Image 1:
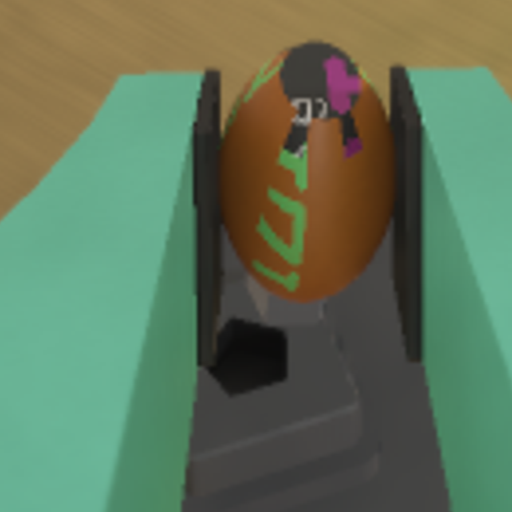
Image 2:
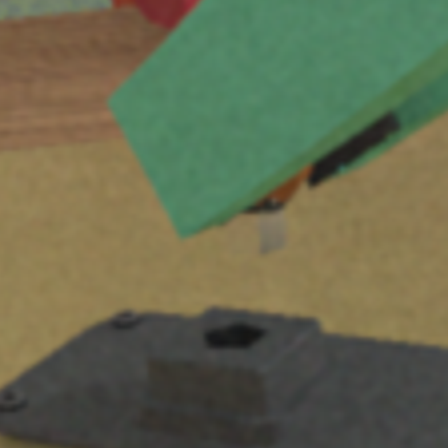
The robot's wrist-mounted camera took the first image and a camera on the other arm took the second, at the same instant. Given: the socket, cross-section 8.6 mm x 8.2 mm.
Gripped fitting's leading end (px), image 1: (288, 297)
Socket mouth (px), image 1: (246, 355)
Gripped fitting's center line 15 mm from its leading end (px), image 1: (306, 178)
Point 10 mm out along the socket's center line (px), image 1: (243, 288)
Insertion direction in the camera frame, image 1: [-0.02, 0.75, 0.66]
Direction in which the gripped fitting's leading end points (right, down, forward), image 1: [-0.12, 0.77, 0.62]
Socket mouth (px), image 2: (234, 336)
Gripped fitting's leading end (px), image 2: (255, 247)
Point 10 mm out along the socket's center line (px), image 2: (223, 261)
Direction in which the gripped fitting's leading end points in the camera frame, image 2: [0.01, 0.90, 0.43]
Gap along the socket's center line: 1.09 cm
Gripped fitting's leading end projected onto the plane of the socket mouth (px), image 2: (266, 328)
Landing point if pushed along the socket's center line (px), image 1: (289, 371)
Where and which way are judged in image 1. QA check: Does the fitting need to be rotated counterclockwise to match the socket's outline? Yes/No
Yes
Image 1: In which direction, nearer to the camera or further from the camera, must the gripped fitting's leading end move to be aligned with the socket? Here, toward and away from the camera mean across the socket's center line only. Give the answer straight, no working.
Further
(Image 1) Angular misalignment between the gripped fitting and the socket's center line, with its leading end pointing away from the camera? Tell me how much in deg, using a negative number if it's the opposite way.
-1.8
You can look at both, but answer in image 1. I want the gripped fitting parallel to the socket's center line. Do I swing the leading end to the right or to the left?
Right
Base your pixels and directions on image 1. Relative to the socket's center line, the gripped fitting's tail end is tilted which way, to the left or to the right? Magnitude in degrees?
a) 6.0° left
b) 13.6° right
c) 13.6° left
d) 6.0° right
d
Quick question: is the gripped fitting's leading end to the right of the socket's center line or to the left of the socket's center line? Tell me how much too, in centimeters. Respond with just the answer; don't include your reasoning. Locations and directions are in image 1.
0.39 cm right
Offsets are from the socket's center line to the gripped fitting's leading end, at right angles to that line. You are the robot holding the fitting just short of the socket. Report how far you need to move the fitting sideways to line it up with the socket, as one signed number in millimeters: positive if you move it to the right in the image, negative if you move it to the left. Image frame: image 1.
-3.9 mm
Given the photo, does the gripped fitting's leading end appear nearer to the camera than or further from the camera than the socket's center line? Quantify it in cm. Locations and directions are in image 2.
0.11 cm further
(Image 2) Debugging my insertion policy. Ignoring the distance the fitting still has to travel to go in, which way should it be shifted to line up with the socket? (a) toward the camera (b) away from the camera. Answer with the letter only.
a
